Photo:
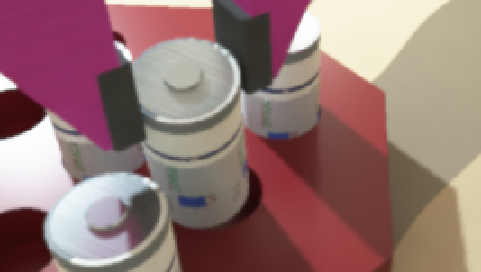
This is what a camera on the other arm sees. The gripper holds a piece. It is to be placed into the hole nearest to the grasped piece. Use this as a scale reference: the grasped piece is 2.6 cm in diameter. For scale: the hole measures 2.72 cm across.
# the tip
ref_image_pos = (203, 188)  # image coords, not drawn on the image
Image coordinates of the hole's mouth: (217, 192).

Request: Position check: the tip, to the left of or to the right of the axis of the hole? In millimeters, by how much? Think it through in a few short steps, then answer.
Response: Tip at (203, 188), hole at (217, 192)
Gap along the axis ≈ 4.0 mm
Pushed straight in, it lands at (204, 197)
Its miss has a component of 13.2 px left
Scale that way ≈ 3.44 px/mm
Offset = 13.2 / 3.44 = 3.8 mm
=> 3.8 mm left
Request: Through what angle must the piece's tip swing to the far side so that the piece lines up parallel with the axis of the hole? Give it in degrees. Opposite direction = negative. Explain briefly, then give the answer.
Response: Tip at (203, 188)
50 mm back along its center line: (183, 77)
If it were straight, that would be at (183, 49)
The difference has a component of 24.4 px to the near side
At about 2.55 px/mm, that's 24.4 / 2.55 = 9.6 mm
Its upper end leans asin(9.6 / 50) = 11° that way, so its tip points to the far side
=> -11
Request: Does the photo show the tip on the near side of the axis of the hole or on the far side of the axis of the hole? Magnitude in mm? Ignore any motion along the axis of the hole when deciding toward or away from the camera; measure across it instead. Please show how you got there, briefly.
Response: Tip at (203, 188), hole at (217, 192)
Gap along the axis ≈ 4.0 mm
Pushed straight in, it lands at (204, 197)
Its miss has a component of 2.5 px to the near side
Scale that way ≈ 2.54 px/mm
Offset = 2.5 / 2.54 = 1.0 mm
=> 1.0 mm to the near side
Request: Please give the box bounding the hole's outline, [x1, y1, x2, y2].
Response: [170, 159, 263, 229]
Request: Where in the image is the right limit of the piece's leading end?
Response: (247, 180)
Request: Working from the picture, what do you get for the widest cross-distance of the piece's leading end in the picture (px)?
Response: 91
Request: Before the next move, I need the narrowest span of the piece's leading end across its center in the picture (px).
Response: 76
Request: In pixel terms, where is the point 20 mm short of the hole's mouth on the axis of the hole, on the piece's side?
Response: (211, 144)
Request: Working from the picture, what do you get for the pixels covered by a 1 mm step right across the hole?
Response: 3.4
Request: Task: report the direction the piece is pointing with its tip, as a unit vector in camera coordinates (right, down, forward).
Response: [-0.06, 0.62, 0.78]
